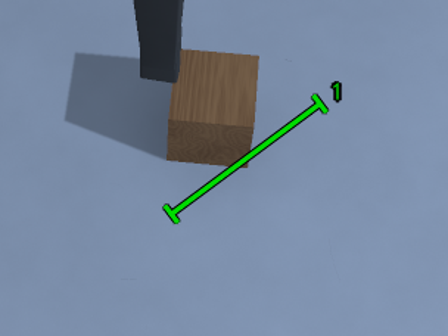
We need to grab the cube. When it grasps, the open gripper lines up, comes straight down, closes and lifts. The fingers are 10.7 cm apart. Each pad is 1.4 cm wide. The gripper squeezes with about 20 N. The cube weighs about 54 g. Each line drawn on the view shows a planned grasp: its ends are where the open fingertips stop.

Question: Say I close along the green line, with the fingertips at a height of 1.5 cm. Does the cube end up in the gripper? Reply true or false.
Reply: false
